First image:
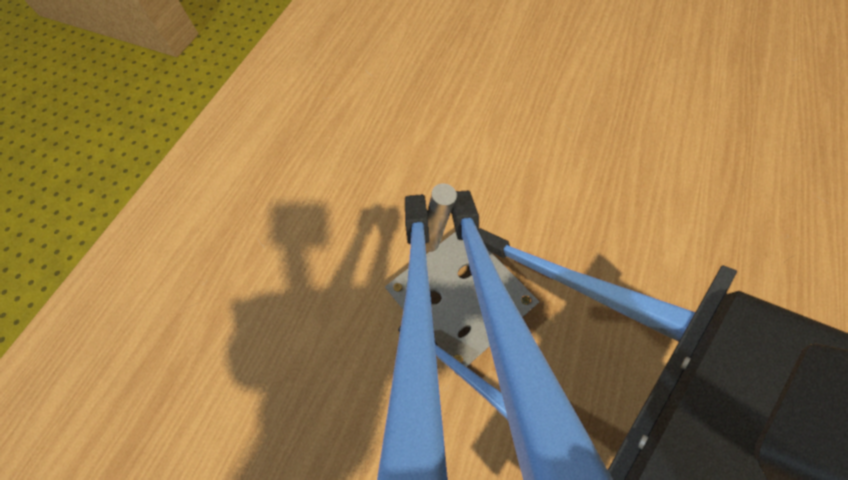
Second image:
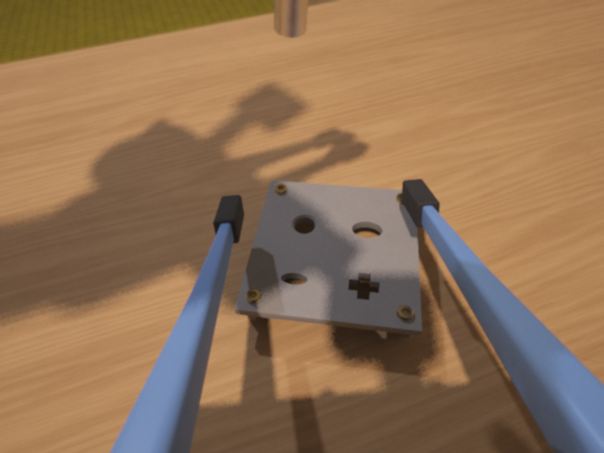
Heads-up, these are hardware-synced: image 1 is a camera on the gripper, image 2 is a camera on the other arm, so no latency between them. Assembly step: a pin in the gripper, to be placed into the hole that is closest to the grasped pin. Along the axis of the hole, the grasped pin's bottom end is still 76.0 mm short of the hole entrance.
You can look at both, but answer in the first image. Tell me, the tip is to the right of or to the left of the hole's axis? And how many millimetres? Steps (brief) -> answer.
Tip at [429, 242], hole at [434, 296]
Gap along the axis ≈ 76.0 mm
Pushed straight in, it lands at [431, 297]
Its miss has a component of 2.5 px to the left
Scale that way ≈ 1.73 px/mm
Offset = 2.5 / 1.73 = 1.4 mm
=> 1.4 mm left
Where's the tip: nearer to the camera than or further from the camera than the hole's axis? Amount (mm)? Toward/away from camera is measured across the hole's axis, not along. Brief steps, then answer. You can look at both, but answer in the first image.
The first image: tip at [429, 242], hole at [434, 296]
The second image: tip at [290, 28], hole at [304, 224]
Let g be the gap along the axis, d the offset away from the first image's camera, and s the offset to the right in the first image
s ≈ -1.5 mm
In the first image it looks 22.0 mm out along the axis: 0.29 g + 0.96 d + 0.01 s = 22.0
In the second image it looks 50.2 mm out along the axis: 0.65 g + 0.5 d - 0.57 s = 50.2
Solving: g = 75.9 mm, d = 0.0 mm
=> 0.0 mm
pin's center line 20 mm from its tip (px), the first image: [436, 220]
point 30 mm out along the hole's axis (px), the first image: [433, 279]
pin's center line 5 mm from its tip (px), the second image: [291, 8]
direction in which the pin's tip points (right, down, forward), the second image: [-0.06, 0.56, 0.83]
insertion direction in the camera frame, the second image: [0.04, 0.64, 0.76]
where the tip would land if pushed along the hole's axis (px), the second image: [301, 222]
